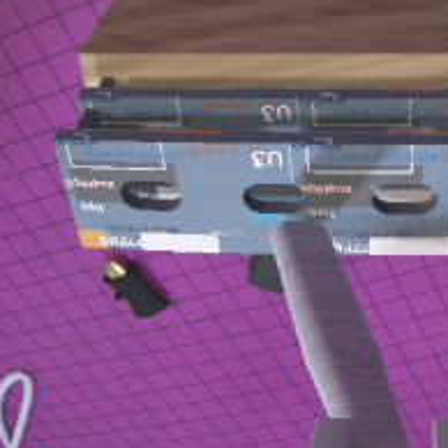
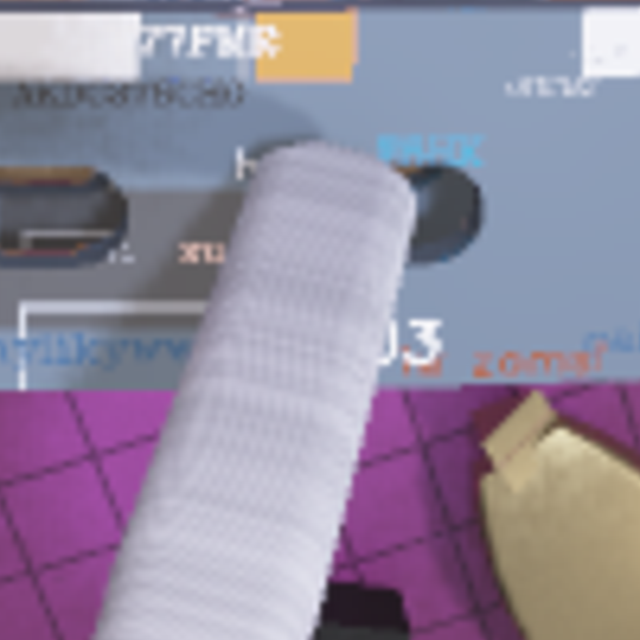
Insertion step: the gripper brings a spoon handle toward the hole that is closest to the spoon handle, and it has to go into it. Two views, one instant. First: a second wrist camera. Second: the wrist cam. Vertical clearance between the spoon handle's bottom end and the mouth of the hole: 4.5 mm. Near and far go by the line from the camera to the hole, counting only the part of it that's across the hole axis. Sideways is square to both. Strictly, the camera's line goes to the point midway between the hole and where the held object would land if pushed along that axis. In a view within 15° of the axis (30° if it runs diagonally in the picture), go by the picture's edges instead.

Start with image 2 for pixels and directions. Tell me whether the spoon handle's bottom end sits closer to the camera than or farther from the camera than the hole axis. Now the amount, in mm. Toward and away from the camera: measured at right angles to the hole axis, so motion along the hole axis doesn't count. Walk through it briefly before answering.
Image 2: leading end at [341, 169], hole at [395, 214]
Image 1: leading end at [297, 229], hole at [275, 199]
Let g be the gap along the axis, d the offset away from image 2's camera, and s the offset to the right in image 2
s ≈ -3.0 mm
In image 2 it looks -5.3 mm out along the axis: 0.36 g + 0.93 d + 0.02 s = -5.3
In image 1 it looks 6.3 mm out along the axis: 0.65 g - 0.63 d + 0.42 s = 6.3
Solving: g = 4.5 mm, d = -7.4 mm
Answer: closer, 7.4 mm
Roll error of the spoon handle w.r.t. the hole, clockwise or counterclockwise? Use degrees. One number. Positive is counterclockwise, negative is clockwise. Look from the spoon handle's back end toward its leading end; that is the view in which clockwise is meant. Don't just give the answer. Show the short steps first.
Across its leading end, its midline runs from [294, 157] to [389, 180]
Matched to the hole, that would run from [293, 164] to [390, 174]
So it's rolled about 10° clockwise
Answer: -10
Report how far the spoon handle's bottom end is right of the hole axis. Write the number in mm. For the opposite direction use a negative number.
-3.0
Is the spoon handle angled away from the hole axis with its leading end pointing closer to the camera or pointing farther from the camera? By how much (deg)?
closer, 9°
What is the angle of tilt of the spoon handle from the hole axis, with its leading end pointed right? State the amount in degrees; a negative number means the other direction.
19
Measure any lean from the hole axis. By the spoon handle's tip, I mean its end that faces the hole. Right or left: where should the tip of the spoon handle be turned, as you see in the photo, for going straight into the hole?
left
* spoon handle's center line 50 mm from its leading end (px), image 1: [338, 343]
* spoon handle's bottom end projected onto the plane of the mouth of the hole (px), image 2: [336, 153]
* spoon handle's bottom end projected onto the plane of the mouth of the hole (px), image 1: [298, 217]
